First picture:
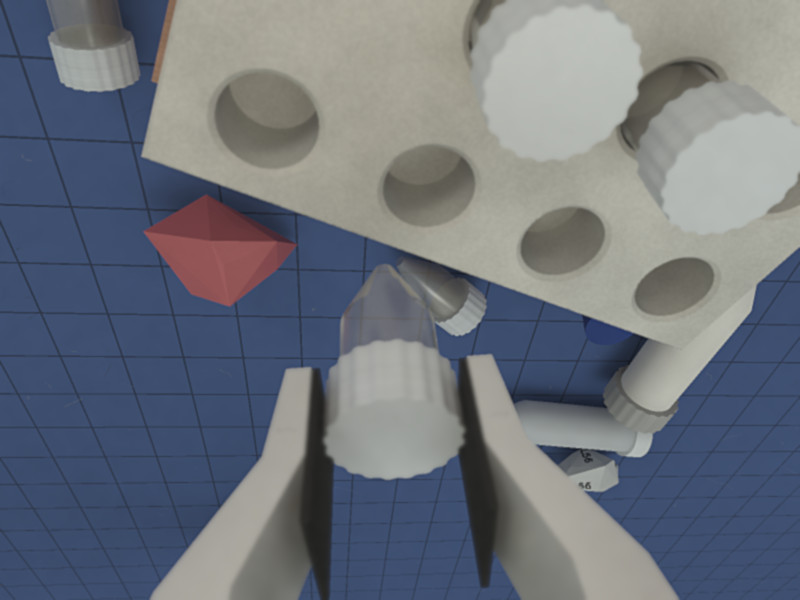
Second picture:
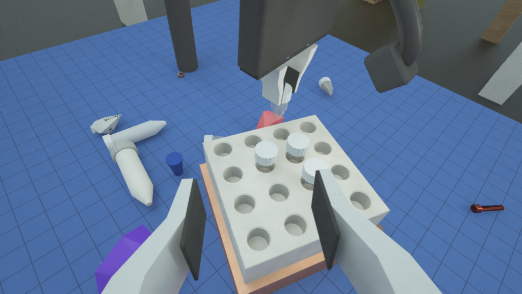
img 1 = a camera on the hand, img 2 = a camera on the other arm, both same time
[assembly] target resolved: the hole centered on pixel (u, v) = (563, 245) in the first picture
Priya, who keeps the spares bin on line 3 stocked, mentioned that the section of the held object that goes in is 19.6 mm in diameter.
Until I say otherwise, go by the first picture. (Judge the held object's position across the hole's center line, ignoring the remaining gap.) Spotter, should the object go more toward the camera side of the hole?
No

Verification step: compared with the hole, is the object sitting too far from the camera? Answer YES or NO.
NO

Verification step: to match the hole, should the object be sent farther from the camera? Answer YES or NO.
YES

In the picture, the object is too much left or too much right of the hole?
Too much left

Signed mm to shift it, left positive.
-42.4 mm

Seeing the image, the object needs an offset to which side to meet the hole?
The right
